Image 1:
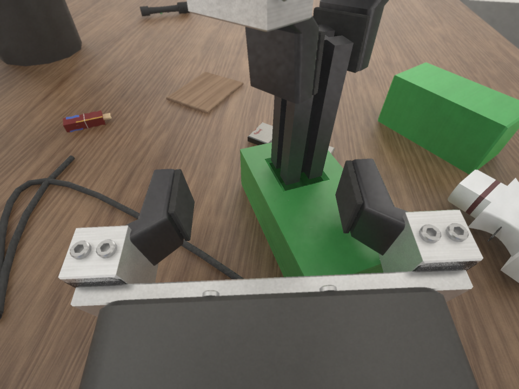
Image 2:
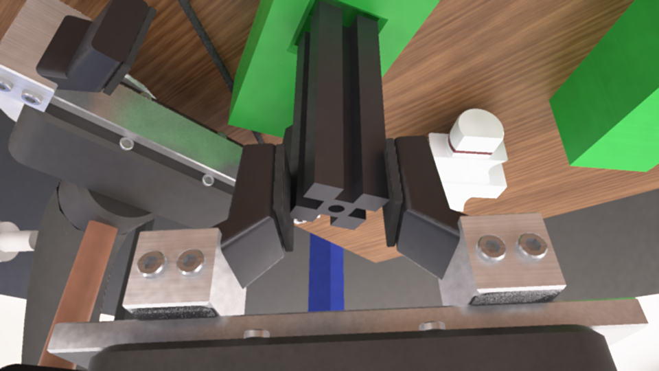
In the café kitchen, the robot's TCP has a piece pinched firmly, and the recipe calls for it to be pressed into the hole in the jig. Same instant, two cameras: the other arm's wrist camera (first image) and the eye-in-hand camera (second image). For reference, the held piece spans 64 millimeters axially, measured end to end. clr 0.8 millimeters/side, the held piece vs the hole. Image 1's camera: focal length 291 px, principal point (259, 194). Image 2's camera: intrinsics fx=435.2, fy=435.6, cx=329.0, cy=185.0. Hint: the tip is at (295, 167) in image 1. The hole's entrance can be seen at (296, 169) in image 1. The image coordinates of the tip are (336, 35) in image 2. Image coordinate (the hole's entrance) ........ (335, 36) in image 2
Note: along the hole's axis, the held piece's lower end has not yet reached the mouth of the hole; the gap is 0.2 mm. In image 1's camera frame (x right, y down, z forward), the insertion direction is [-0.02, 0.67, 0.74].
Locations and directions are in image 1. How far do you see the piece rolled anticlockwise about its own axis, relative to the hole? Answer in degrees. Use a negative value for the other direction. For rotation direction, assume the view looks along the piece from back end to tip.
0

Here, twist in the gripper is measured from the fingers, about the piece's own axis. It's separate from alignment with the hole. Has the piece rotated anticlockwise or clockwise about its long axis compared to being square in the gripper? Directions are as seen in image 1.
clockwise

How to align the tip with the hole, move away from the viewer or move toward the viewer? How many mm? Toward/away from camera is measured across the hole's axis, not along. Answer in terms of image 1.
0.6 mm toward

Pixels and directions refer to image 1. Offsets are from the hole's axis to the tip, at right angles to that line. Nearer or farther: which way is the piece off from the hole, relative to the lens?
Farther

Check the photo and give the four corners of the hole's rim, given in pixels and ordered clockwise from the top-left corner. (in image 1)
(269, 160), (305, 152), (324, 177), (285, 188)

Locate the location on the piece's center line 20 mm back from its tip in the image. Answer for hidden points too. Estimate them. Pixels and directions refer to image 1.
(300, 136)

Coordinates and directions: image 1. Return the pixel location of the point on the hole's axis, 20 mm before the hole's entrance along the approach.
(300, 137)

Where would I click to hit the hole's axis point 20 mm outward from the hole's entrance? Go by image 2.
(335, 81)

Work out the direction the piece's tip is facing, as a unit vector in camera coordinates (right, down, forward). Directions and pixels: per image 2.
[0.01, -0.87, 0.50]

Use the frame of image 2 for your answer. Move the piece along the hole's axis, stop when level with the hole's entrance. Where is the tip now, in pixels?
(336, 34)

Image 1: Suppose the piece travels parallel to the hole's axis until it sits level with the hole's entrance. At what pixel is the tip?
(295, 168)
